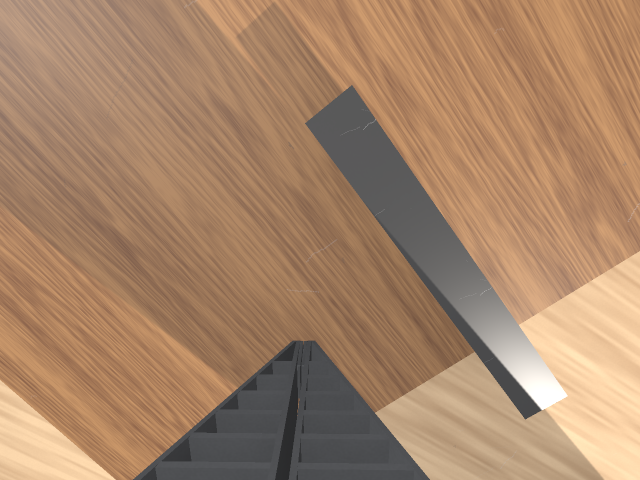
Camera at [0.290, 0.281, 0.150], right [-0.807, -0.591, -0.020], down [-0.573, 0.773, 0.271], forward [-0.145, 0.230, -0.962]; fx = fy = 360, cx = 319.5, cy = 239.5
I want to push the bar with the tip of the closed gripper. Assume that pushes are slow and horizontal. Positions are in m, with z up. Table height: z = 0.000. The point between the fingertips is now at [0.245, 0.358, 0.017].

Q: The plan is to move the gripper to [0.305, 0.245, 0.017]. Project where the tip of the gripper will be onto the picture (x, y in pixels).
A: [358, 17]

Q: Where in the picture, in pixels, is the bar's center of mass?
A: [436, 259]

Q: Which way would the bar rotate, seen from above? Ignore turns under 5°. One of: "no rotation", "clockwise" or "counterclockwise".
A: clockwise

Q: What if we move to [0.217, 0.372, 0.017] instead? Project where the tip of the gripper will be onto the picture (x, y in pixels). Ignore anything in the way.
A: [336, 410]

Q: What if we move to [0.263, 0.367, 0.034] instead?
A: [248, 372]

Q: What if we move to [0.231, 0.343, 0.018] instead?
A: [351, 349]
